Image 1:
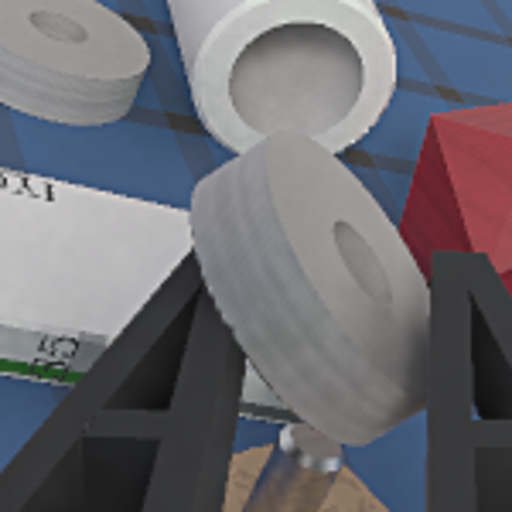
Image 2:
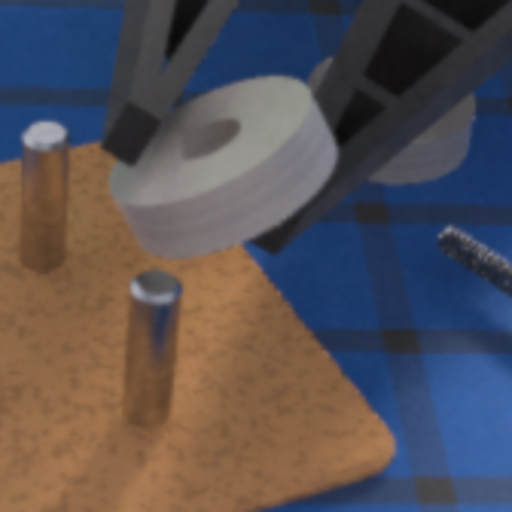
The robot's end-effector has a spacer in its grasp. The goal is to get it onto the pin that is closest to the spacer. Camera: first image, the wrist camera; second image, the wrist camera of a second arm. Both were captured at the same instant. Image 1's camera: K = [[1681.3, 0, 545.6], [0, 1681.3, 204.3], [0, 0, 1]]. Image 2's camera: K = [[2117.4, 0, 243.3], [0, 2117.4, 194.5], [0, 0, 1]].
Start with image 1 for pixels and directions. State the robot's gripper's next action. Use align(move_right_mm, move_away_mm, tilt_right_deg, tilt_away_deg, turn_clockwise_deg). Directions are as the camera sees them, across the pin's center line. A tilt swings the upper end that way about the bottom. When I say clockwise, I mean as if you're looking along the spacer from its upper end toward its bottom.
align(6.8, 4.4, -30, -7, 0)
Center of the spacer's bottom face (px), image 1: [287, 309]
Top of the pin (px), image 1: [315, 441]
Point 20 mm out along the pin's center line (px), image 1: [411, 255]
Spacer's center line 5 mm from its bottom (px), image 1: [338, 278]
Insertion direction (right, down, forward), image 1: [-0.44, 0.80, 0.41]
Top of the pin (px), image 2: [156, 282]
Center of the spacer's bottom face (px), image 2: [236, 192]
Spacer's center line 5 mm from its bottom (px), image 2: [218, 156]
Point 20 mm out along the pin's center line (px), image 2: [168, 140]
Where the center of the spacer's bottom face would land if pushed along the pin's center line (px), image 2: [227, 283]
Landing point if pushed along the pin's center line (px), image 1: [228, 432]

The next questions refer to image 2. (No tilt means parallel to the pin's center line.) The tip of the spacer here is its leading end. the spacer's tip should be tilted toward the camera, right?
no

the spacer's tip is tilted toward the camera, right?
yes
